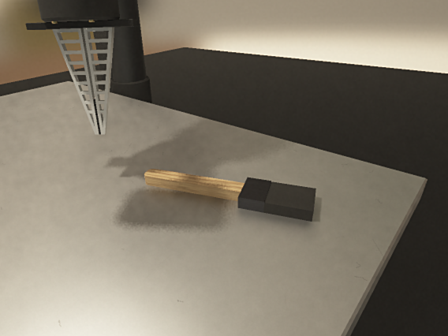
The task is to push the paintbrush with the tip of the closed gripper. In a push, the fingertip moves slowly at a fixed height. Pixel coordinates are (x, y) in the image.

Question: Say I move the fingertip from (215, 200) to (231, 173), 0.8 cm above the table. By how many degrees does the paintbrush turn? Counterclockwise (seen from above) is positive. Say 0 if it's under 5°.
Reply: -30
